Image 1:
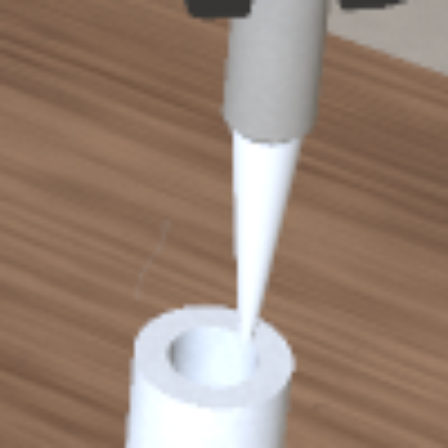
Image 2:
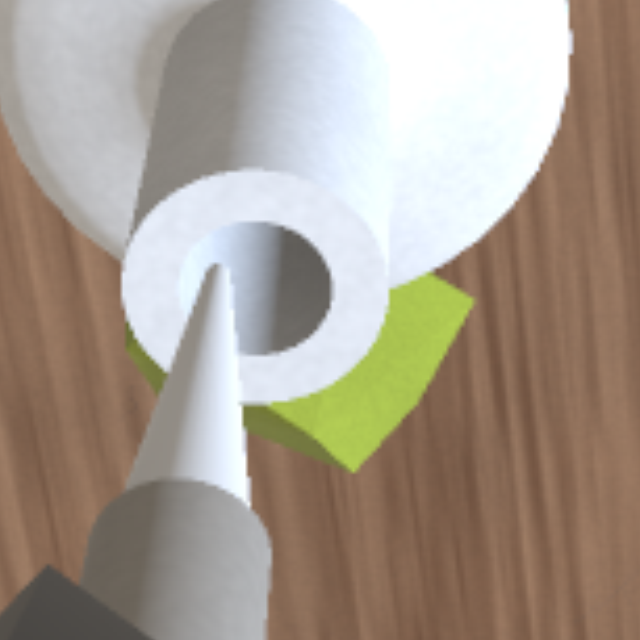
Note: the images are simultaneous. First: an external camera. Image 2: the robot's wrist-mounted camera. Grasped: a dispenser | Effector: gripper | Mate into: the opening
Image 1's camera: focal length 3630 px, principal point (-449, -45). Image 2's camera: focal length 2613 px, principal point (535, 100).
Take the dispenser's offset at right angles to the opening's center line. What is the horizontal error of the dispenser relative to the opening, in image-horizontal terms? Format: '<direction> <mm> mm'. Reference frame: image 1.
right 3 mm
